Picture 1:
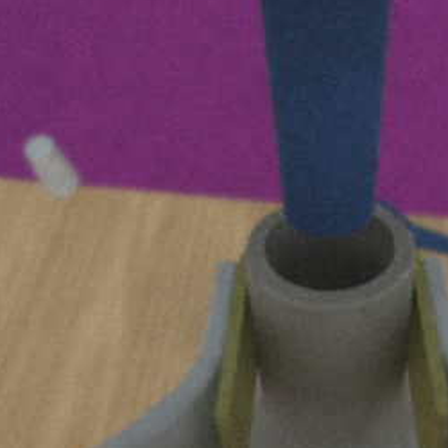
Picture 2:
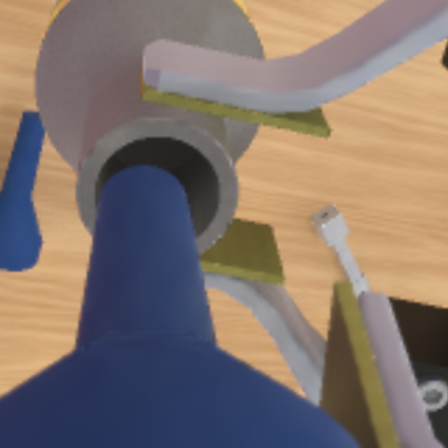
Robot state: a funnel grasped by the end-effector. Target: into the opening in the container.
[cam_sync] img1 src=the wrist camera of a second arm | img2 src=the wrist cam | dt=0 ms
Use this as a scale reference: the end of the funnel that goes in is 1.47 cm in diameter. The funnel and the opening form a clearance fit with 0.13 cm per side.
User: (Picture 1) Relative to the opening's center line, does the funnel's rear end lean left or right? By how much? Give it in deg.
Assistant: 0°
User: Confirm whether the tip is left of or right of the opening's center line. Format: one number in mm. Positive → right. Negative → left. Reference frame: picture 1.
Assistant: 0
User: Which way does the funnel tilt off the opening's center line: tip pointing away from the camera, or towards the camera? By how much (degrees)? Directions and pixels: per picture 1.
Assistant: 0°
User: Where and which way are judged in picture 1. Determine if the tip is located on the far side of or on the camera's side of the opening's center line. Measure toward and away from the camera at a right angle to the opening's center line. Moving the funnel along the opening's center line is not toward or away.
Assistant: Far side
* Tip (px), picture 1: (329,208)
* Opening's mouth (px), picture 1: (329,244)
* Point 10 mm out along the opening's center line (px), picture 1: (328,181)
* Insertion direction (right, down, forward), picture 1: [0.02, 0.82, 0.57]
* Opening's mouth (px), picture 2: (157,195)
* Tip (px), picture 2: (143,206)
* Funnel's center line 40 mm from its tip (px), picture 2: (146,387)
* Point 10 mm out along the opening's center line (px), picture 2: (159,228)
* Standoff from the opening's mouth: 4 mm
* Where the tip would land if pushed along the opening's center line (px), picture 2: (143,192)
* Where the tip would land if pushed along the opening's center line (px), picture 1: (329,234)
